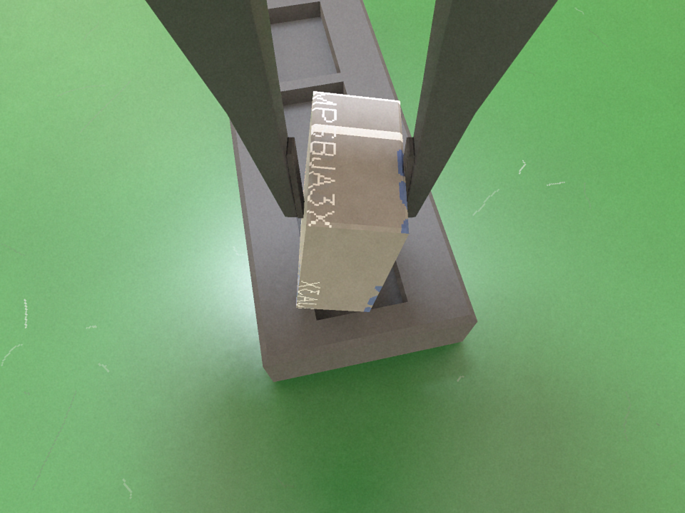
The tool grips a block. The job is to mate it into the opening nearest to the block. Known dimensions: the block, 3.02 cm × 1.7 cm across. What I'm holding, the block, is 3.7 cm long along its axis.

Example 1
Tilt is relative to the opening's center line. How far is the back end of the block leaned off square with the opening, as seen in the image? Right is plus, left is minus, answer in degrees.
8°

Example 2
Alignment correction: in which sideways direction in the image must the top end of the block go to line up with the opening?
Left

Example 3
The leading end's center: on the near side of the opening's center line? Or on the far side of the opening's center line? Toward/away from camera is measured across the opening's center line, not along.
near side

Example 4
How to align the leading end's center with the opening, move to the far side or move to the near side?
far side

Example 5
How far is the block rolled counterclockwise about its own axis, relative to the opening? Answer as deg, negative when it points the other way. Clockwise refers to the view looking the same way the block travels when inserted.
-13

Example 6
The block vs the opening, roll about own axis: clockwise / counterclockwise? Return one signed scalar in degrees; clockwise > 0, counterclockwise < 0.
13

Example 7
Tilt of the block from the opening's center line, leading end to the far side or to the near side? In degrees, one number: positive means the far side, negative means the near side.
-1

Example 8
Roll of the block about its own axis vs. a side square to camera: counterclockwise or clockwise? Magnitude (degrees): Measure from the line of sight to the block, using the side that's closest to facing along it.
counterclockwise, 11 degrees

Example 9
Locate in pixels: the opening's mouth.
[346, 246]

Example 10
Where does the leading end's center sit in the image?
[333, 253]

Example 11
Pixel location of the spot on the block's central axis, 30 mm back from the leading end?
[352, 179]

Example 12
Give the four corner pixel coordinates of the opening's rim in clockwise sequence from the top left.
[292, 197], [373, 183], [408, 301], [316, 320]

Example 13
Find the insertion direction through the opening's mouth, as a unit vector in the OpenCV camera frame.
[0.01, 0.45, 0.89]

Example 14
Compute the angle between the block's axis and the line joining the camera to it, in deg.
29 degrees

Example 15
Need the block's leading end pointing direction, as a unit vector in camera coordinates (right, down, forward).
[-0.13, 0.47, 0.87]

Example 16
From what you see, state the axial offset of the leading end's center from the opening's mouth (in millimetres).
3.8 mm

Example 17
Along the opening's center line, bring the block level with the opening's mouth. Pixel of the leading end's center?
[334, 260]

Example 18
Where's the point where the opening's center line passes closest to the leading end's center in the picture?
[346, 239]

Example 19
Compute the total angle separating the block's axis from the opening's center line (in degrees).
9 degrees
